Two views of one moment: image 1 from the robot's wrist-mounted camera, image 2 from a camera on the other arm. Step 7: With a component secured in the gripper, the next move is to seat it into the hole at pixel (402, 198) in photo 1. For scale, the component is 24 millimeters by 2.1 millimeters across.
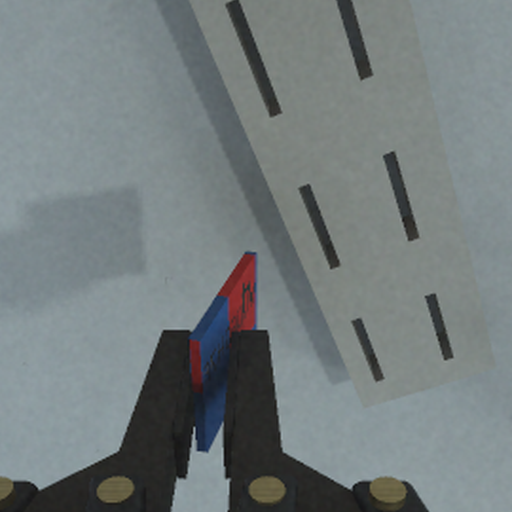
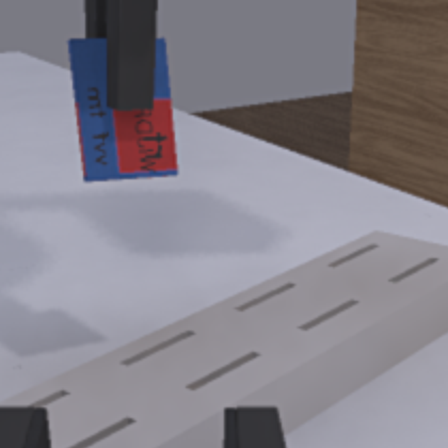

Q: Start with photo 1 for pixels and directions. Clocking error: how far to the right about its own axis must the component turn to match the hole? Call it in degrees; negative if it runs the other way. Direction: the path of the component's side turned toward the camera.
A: -22

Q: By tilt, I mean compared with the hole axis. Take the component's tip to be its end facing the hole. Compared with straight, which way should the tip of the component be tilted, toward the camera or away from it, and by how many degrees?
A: Toward the camera, 9°

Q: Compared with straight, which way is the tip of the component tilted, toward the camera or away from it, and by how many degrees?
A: Away from the camera, 9°

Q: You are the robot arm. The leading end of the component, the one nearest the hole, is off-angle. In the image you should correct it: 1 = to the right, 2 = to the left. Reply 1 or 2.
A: 2

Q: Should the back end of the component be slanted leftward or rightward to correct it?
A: It should be slanted rightward.
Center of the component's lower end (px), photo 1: [251, 304]
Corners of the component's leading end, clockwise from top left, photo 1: [246, 250], [256, 251], [256, 353], [247, 352]
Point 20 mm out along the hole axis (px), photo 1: [419, 239]
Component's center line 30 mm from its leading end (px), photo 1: [202, 392]
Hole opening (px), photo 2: [224, 370]
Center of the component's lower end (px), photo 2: [132, 178]
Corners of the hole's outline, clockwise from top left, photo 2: [184, 387], [252, 351], [261, 354], [193, 390]
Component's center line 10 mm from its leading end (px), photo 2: [127, 136]
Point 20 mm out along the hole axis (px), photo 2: [222, 289]
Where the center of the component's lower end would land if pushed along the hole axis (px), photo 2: [141, 320]
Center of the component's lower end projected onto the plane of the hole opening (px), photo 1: [249, 218]

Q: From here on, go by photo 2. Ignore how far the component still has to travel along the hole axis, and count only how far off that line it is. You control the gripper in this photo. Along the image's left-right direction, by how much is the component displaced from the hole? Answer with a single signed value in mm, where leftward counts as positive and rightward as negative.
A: +20.0 mm

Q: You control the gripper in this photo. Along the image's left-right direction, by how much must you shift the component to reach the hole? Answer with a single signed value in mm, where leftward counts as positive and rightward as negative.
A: -20.0 mm

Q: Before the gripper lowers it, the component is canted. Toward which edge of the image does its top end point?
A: Left

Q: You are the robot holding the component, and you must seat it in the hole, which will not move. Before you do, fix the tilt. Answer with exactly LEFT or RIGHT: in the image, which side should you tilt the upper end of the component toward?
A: RIGHT

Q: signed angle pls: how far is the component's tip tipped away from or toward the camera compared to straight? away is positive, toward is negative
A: -17°

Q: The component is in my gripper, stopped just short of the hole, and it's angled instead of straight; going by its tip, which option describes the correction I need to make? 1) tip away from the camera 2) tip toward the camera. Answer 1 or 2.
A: 1
